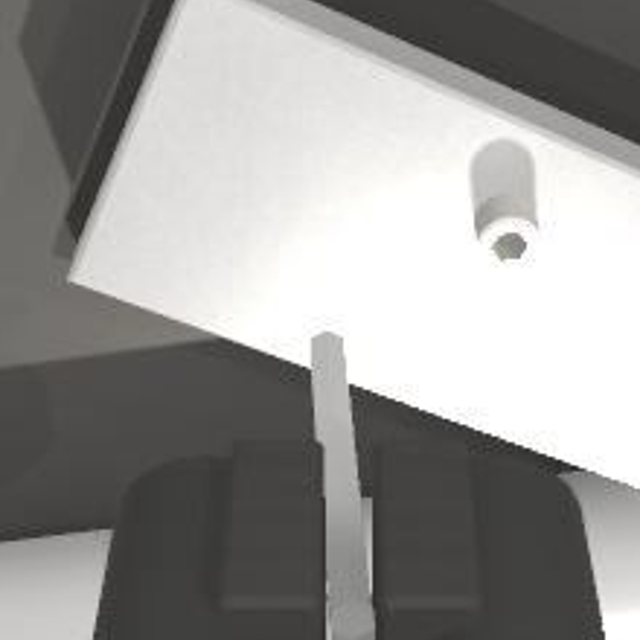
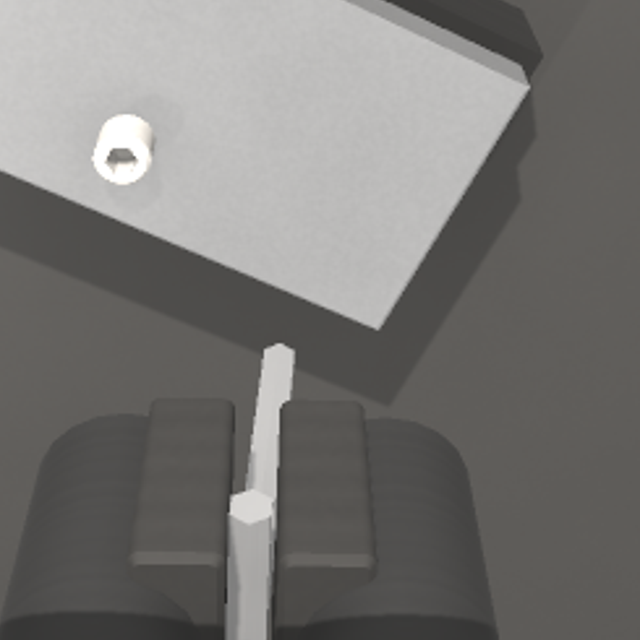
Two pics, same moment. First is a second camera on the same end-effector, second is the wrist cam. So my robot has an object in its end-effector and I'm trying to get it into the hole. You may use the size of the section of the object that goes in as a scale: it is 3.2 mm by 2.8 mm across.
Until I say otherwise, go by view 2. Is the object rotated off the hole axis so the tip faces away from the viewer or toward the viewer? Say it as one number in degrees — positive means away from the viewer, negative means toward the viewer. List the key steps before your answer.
Tip at (279, 356)
30 mm back along its center line: (247, 625)
If it were straight, that would be at (276, 635)
The difference has a component of 7.0 px toward the viewer
At about 11.11 px/mm, that's 7.0 / 11.11 = 0.6 mm
Its tail end leans asin(0.6 / 30) = 1° that way, so its tip points away from the viewer
So: 1

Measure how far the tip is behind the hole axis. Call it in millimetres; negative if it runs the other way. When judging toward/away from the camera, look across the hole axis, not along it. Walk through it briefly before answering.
View 2: tip at (279, 356), hole at (121, 161)
View 1: tip at (326, 343), hole at (509, 247)
Let g be the gap along the axis, d the offset away from view 2's camera, and s the offset to the right in view 2
s ≈ 18.2 mm
In view 2 it looks 14.1 mm out along the axis: 0.51 g + 0.86 d - 0.11 s = 14.1
In view 1 it looks 5.2 mm out along the axis: 0.55 g - 0.8 d - 0.25 s = 5.2
Solving: g = 24.1 mm, d = 4.4 mm
So: 4.4

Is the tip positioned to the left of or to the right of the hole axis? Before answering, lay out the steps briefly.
Tip at (279, 356), hole at (121, 161)
Gap along the axis ≈ 24.3 mm
Pushed straight in, it lands at (280, 214)
Its miss has a component of 164.8 px to the right
Scale that way ≈ 9.07 px/mm
Offset = 164.8 / 9.07 = 18.2 mm
So: right

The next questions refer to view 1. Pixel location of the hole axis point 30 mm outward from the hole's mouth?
(542, 447)

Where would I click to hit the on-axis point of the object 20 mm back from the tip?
(342, 518)

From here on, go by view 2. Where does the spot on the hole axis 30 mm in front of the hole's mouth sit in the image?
(77, 335)

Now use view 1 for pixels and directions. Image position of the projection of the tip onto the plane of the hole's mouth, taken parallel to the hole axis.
(329, 191)
